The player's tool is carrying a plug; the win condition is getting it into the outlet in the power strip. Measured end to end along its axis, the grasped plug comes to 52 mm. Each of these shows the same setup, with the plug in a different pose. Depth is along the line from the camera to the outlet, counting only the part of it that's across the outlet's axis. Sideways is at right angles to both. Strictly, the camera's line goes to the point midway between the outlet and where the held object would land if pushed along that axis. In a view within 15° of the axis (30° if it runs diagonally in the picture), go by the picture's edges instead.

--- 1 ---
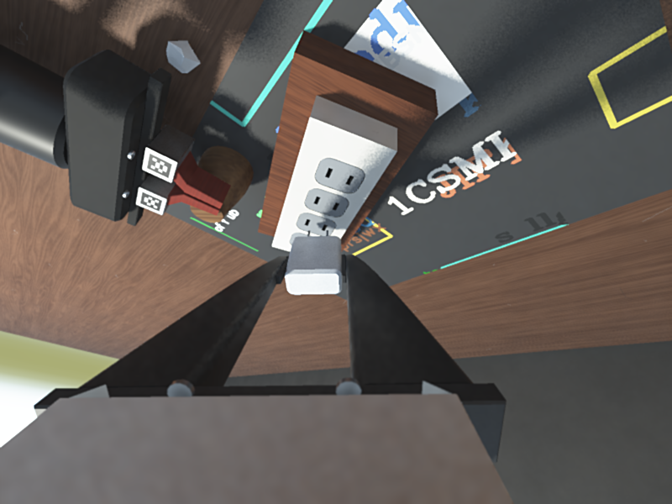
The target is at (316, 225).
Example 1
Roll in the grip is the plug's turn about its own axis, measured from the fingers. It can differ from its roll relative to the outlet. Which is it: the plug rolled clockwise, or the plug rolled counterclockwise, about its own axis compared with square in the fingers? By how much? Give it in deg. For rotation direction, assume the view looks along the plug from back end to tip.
0°
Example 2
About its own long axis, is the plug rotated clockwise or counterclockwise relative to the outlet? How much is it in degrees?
counterclockwise, 22°
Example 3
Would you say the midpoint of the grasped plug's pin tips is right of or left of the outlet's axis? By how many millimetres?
right, 3.1 mm
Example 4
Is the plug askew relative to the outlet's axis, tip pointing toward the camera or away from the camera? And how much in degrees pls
away, 22°
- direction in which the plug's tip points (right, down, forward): [0.01, -0.59, 0.81]
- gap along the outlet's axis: 6.7 mm

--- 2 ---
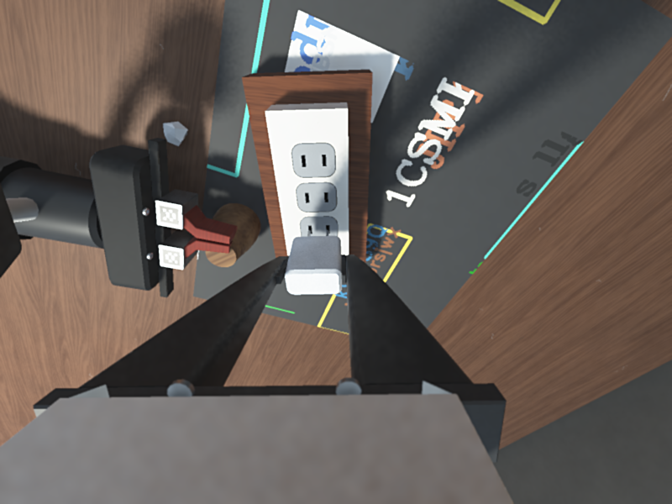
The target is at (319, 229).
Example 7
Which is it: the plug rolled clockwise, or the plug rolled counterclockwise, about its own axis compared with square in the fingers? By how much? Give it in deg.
0°
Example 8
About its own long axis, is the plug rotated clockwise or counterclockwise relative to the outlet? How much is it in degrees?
0°
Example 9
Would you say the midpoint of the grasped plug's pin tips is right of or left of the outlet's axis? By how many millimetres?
0.0 mm
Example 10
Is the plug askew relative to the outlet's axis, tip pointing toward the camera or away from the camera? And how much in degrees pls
0°
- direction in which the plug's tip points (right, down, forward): [0.01, -0.59, 0.81]
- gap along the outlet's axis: 5.8 mm

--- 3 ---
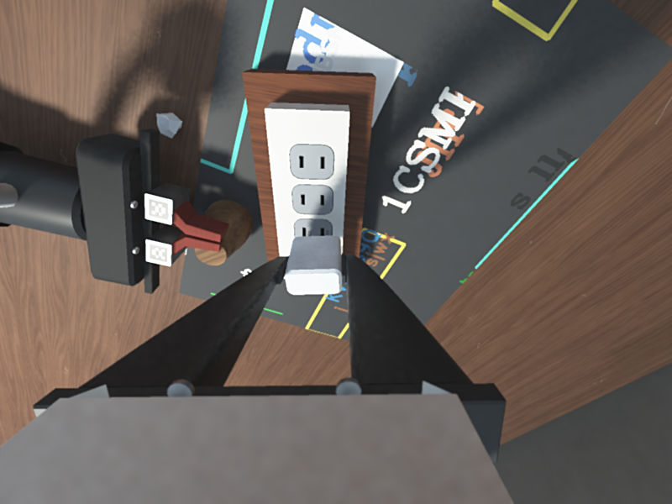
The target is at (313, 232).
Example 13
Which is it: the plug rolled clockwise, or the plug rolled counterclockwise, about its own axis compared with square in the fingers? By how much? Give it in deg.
counterclockwise, 1°
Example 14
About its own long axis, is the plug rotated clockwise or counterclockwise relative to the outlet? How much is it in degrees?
counterclockwise, 4°
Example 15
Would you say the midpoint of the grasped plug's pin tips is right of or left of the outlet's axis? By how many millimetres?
right, 3.9 mm
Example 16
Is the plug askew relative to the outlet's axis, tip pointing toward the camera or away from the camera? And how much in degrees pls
0°
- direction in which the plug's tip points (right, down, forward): [0.01, -0.59, 0.81]
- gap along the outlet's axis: 1.6 mm

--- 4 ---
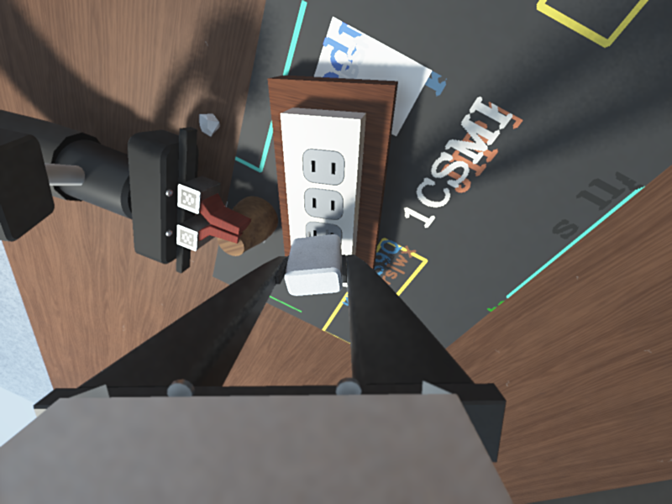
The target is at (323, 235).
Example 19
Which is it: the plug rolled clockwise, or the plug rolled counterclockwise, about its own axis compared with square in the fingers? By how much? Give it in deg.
counterclockwise, 5°
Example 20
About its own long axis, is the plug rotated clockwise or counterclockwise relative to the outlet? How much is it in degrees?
counterclockwise, 8°
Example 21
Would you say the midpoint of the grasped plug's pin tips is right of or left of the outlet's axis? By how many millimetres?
left, 3.6 mm
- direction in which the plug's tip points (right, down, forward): [0.01, -0.59, 0.81]
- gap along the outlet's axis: 2.9 mm

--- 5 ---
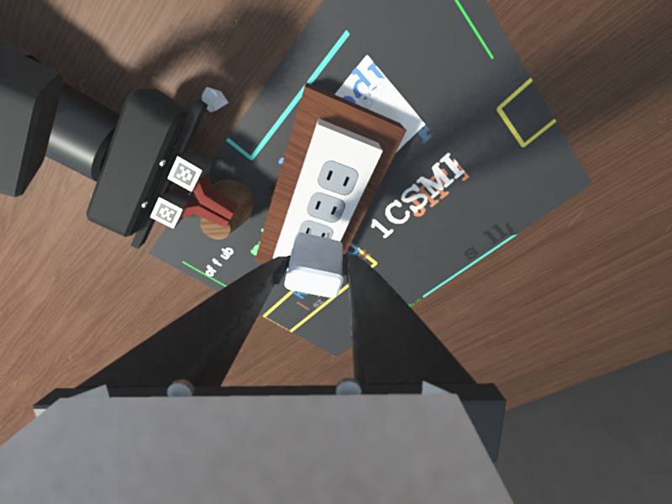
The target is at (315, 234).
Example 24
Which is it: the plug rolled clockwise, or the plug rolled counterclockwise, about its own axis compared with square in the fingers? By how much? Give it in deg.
clockwise, 17°
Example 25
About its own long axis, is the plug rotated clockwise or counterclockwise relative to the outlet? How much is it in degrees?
counterclockwise, 6°
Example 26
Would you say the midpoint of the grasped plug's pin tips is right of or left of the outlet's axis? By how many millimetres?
right, 2.5 mm
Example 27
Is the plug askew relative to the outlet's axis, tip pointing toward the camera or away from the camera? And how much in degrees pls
toward, 1°
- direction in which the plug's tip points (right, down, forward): [0.01, -0.59, 0.81]
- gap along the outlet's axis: 25.5 mm

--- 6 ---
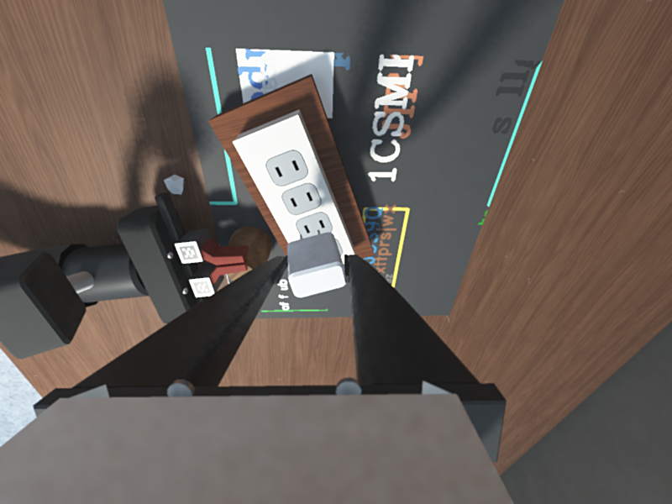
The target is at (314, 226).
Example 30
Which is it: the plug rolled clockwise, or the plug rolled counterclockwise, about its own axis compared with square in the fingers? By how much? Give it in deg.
counterclockwise, 10°
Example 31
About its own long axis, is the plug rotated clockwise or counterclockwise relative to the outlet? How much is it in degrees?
clockwise, 9°
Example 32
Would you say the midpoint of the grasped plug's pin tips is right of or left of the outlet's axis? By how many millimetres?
left, 2.8 mm
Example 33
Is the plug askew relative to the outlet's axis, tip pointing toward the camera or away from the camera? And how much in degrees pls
away, 2°
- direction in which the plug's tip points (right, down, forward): [-0.16, -0.54, 0.82]
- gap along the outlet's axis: 25.2 mm

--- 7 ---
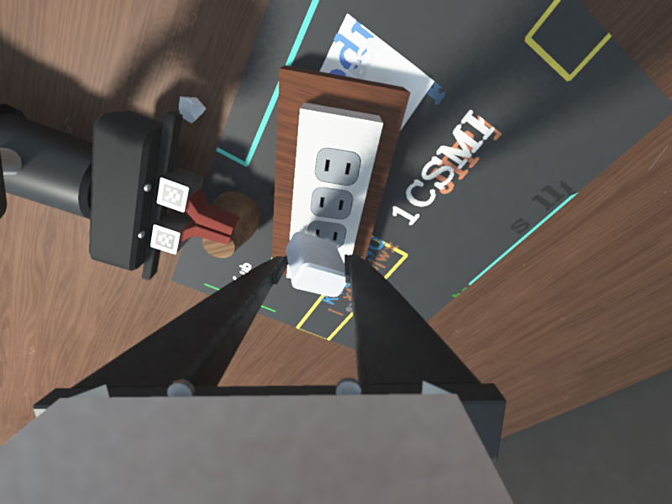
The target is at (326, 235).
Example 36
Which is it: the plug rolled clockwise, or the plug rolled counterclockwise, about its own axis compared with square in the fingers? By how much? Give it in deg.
clockwise, 31°
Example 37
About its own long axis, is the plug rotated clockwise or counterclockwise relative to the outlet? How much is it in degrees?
clockwise, 20°
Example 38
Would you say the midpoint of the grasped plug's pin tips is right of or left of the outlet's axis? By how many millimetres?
left, 13.3 mm
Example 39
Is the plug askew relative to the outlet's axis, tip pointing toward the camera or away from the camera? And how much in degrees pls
away, 3°
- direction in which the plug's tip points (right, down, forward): [-0.24, -0.56, 0.79]
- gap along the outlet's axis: 1.9 mm

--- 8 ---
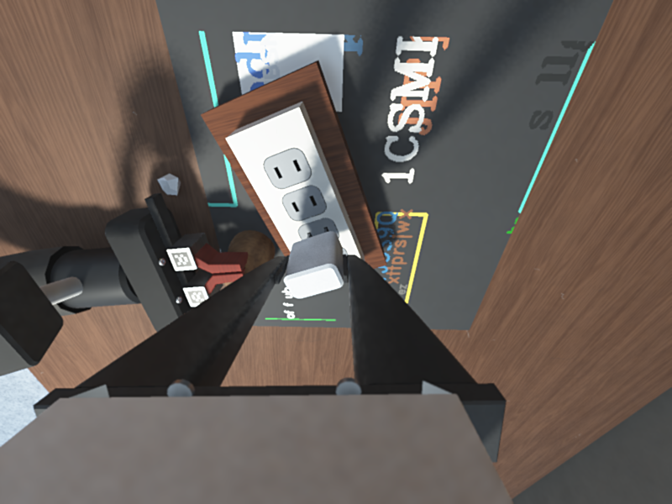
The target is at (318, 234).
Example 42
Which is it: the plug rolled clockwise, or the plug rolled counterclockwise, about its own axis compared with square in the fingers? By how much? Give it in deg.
counterclockwise, 19°
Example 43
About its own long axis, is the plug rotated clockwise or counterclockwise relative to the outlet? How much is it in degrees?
0°
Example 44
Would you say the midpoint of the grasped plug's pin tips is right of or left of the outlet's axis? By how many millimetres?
0.0 mm
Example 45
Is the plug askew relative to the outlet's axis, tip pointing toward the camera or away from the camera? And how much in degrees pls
0°
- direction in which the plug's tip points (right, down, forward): [0.01, -0.58, 0.81]
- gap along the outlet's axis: 0.2 mm
